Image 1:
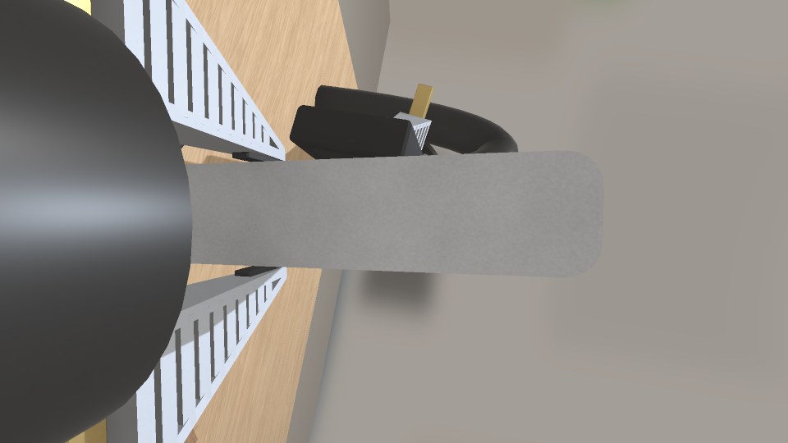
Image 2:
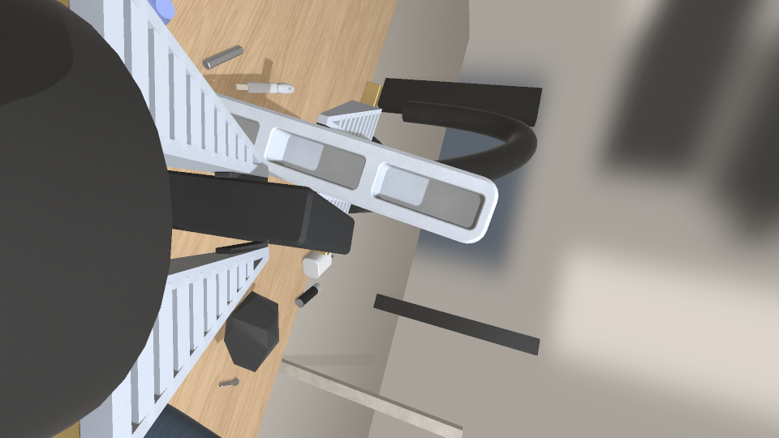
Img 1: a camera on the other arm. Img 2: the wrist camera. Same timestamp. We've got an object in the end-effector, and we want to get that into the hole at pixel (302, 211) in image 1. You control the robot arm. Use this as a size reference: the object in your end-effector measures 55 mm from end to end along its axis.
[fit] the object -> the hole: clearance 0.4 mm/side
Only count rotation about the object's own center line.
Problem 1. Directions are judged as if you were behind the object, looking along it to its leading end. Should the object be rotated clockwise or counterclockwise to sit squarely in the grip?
counterclockwise
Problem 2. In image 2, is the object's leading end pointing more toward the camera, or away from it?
away
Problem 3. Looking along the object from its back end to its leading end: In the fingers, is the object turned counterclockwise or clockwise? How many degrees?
clockwise, 7°
